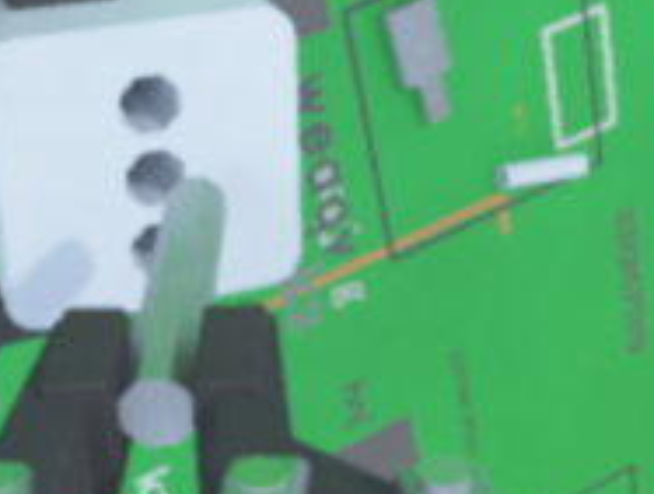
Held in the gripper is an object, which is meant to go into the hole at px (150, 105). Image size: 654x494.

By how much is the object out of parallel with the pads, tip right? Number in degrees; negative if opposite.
0
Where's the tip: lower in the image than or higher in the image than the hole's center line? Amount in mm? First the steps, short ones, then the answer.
Tip at (196, 203), hole at (150, 105)
Gap along the axis ≈ 21.7 mm
Pushed straight in, it lands at (154, 144)
Its miss has a component of 39.8 px down in the image
Scale that way ≈ 6.51 px/mm
Offset = 39.8 / 6.51 = 6.1 mm
=> Lower, 6.1 mm
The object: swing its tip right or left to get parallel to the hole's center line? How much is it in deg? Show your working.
Tip at (196, 203)
50 mm back along its center line: (158, 408)
If it were straight, that would be at (335, 398)
The difference has a component of 169.7 px left
At about 9.65 px/mm, that's 169.7 / 9.65 = 17.6 mm
Its back end leans asin(17.6 / 50) = 21° that way, so its tip points right
=> Left, 21 deg
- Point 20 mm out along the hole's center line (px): (188, 156)
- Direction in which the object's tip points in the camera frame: [0.01, -0.41, 0.91]
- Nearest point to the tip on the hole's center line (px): (192, 161)
